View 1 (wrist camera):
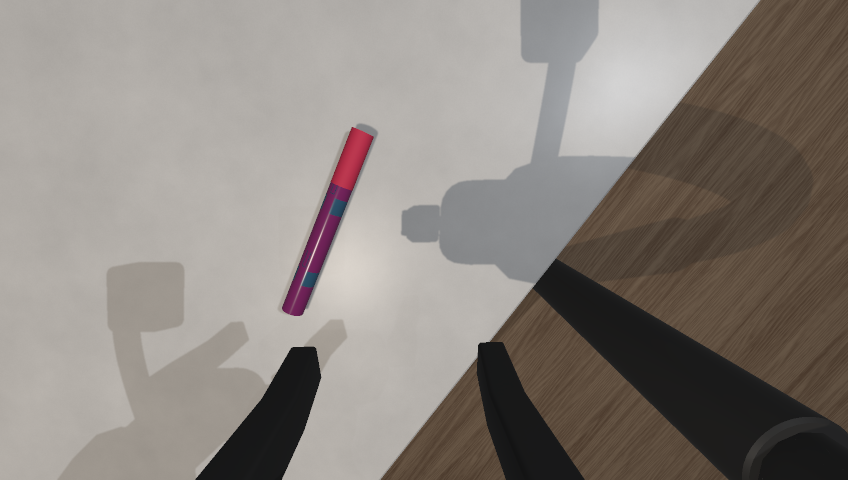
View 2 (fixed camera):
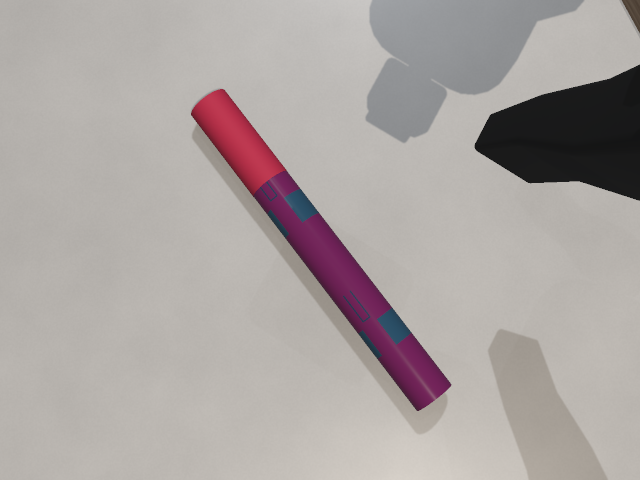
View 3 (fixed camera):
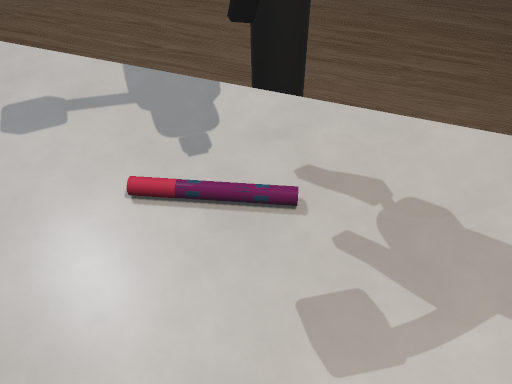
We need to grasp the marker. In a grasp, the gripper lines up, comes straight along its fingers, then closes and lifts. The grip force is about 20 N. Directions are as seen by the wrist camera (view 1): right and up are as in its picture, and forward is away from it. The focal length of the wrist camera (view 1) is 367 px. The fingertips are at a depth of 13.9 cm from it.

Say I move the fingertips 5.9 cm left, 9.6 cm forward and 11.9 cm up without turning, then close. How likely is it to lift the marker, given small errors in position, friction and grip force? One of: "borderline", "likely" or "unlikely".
unlikely

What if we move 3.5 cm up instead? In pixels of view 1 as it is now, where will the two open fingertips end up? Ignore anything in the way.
[318, 271] and [477, 267]

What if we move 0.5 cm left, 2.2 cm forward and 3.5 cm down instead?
[320, 427] and [457, 424]

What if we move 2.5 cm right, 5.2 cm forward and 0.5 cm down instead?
[396, 339] and [511, 336]

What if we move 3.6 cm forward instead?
[340, 338] and [466, 334]

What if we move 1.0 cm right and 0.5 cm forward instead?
[347, 359] and [500, 355]

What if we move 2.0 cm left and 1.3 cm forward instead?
[279, 352] and [424, 349]

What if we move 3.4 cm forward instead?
[339, 339] and [467, 336]

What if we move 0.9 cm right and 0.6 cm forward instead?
[346, 358] and [498, 354]
